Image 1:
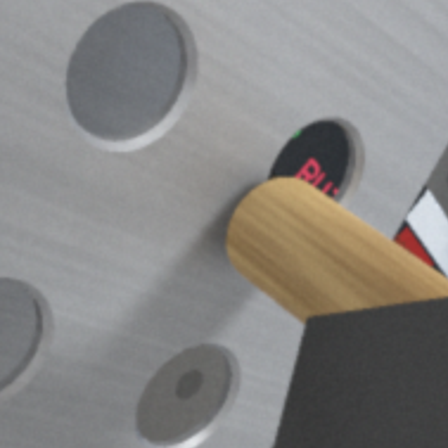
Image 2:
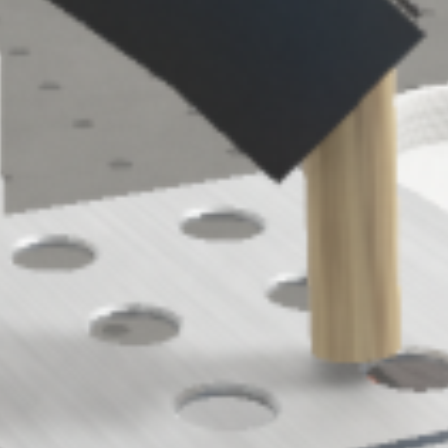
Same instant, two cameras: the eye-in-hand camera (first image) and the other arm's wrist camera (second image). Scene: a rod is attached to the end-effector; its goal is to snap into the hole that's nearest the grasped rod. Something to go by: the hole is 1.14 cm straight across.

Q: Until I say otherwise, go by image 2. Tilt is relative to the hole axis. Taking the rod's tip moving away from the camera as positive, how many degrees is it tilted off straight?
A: -7.8°
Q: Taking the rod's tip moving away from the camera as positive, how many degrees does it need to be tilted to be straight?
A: 7.8°
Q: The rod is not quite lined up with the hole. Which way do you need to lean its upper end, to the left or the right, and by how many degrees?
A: To the right, 5.9°
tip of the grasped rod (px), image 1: (277, 231)
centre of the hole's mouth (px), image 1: (316, 178)
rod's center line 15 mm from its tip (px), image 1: (369, 299)
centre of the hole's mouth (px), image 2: (413, 368)
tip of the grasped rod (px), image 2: (356, 349)
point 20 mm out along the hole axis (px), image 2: (427, 211)
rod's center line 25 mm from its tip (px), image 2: (349, 141)
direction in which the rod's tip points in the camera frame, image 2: [0.09, 0.92, 0.37]
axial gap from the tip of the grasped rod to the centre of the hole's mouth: 2.1 mm
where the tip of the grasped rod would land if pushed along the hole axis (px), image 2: (354, 365)
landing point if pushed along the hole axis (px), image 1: (262, 221)
